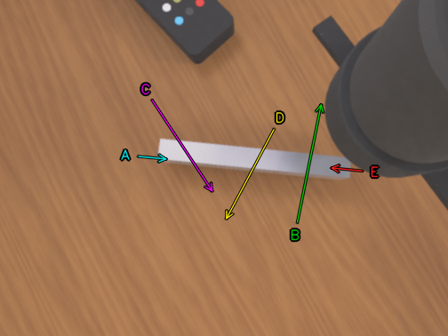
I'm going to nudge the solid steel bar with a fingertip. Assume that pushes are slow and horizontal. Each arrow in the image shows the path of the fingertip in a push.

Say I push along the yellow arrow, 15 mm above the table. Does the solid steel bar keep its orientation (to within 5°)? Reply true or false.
false
